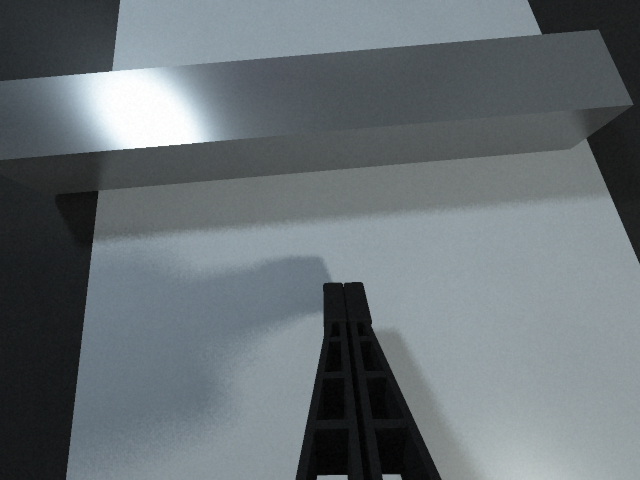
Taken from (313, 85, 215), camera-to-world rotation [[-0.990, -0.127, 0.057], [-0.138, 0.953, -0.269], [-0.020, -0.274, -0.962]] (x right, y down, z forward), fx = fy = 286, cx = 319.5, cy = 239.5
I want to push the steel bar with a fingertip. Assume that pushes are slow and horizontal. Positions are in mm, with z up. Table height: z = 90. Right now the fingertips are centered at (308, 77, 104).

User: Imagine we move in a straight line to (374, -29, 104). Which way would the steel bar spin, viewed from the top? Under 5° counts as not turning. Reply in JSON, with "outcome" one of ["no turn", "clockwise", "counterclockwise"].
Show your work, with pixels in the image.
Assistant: The push goes from (343, 301) to (233, 64).
In the image, it goes mostly up.
The center of mass is at (304, 117).
The push's line passes left of the center of mass.
Pushing up, left of the center of mass, turns it clockwise.
Answer: {"outcome": "clockwise"}

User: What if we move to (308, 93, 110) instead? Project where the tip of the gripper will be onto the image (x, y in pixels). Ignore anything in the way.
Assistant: (338, 346)

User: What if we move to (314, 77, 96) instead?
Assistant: (325, 300)
